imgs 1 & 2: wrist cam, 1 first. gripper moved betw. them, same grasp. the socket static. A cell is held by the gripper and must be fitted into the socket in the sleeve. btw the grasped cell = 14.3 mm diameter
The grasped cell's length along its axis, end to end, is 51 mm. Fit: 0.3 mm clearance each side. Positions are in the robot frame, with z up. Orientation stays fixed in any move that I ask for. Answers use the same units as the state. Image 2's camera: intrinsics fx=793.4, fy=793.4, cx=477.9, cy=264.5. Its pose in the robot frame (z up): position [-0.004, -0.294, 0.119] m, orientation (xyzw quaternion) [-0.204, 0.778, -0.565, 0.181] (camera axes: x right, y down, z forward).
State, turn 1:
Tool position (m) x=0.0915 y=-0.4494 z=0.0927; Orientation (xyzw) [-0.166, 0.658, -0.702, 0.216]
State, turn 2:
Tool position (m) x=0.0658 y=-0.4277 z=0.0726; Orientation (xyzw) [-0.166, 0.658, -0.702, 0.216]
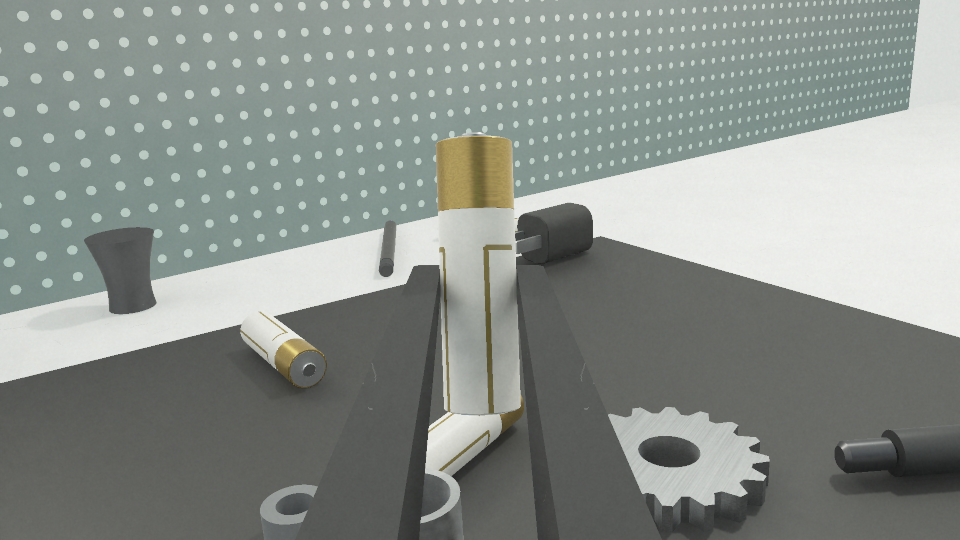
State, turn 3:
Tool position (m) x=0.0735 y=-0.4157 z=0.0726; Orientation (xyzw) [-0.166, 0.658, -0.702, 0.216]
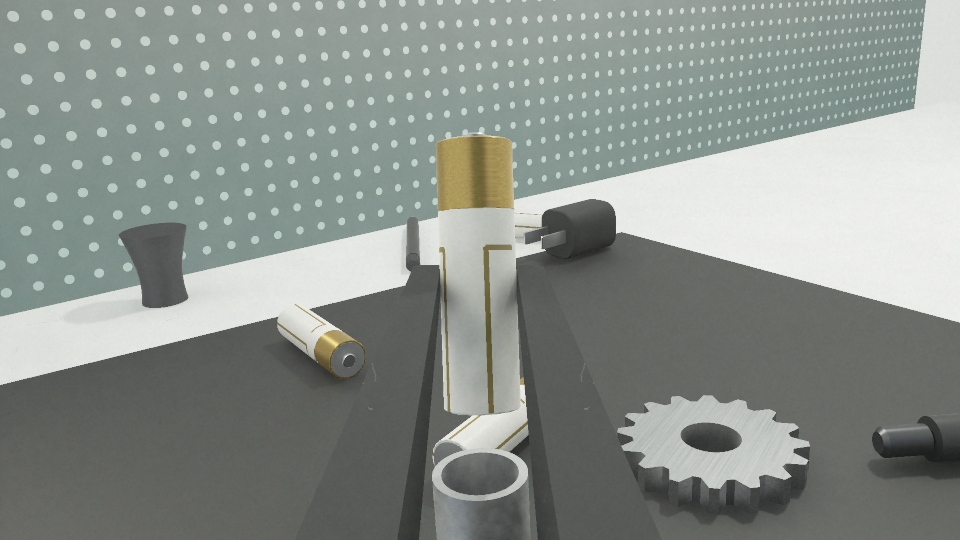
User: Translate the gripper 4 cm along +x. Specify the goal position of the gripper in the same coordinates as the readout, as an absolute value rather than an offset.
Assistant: x=0.1135 y=-0.4157 z=0.0726

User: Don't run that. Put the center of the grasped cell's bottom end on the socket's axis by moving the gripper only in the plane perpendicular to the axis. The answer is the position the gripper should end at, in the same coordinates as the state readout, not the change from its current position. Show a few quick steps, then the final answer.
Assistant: Now at x=0.0735 y=-0.4157 z=0.0726
Move by x=0.0007 y=0.0011 z=0.0000
x: 0.0735 + 0.0007 = 0.0742
y: -0.4157 + 0.0011 = -0.4146
z: 0.0726 + 0.0000 = 0.0726
Answer: x=0.0742 y=-0.4146 z=0.0726
